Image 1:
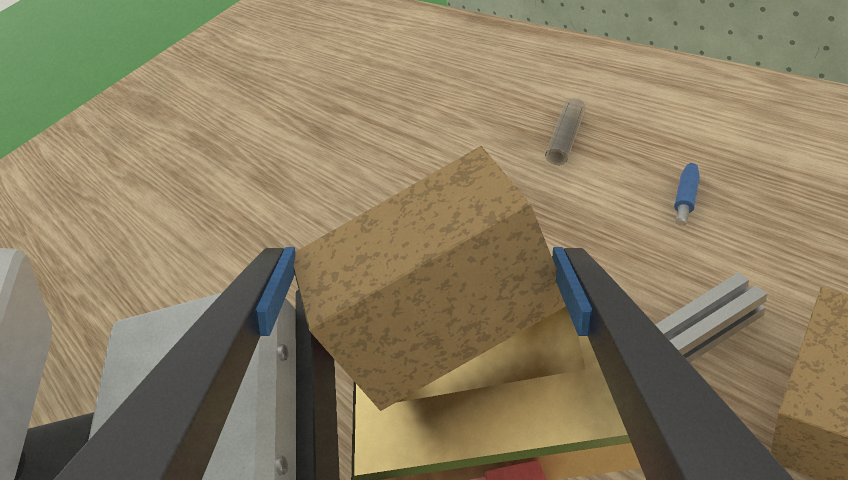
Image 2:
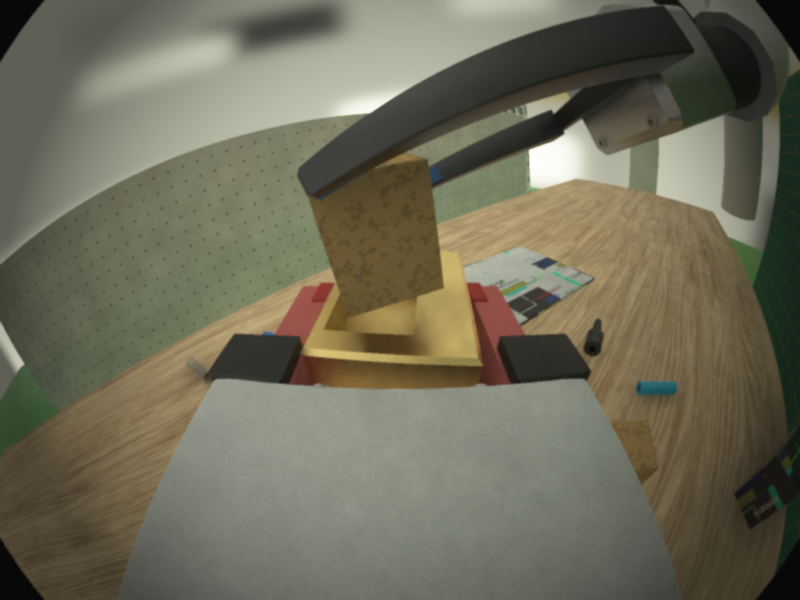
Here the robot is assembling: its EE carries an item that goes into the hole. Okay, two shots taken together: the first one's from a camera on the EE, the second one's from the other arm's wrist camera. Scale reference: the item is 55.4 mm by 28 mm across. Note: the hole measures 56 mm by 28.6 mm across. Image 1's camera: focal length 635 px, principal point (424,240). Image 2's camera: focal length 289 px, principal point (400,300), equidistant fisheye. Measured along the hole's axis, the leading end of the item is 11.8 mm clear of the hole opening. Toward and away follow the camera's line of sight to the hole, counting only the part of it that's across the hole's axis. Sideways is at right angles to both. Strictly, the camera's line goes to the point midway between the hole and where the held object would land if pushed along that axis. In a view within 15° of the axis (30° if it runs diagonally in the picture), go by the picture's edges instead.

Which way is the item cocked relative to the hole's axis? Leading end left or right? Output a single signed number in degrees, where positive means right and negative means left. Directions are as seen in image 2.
9.9
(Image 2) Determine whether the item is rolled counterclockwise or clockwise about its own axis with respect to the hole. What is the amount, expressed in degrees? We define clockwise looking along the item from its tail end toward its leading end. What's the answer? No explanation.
20.5 degrees counterclockwise
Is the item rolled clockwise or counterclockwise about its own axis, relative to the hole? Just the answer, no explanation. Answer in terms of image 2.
counterclockwise
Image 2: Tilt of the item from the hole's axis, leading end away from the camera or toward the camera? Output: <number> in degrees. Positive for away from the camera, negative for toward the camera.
2.6
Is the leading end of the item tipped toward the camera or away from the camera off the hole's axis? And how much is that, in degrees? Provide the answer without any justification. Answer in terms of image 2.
2.6 degrees away
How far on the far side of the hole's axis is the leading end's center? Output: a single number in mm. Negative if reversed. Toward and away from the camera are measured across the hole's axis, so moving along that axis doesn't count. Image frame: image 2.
-2.4
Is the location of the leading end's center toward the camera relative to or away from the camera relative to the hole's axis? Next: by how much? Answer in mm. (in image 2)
2.4 mm toward
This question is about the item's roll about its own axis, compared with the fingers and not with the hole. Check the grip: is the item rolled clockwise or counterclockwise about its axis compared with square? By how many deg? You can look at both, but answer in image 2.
19.7 degrees counterclockwise
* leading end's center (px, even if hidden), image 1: (456,321)
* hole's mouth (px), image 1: (476,340)
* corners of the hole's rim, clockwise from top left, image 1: (384,315), (565,277), (585,369), (384,404)
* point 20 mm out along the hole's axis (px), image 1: (457,306)
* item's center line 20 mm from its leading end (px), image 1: (428,275)
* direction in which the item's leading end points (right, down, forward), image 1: [0.39, 0.66, 0.64]
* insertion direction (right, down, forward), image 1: [0.31, 0.56, 0.77]
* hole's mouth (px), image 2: (380,286)
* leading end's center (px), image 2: (377,261)
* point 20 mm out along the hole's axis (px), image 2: (378,237)
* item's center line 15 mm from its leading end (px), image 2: (367,222)
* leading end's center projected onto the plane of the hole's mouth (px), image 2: (378,289)
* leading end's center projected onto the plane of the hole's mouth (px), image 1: (467,340)
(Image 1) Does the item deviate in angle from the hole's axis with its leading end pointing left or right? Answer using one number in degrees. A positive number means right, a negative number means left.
0.3
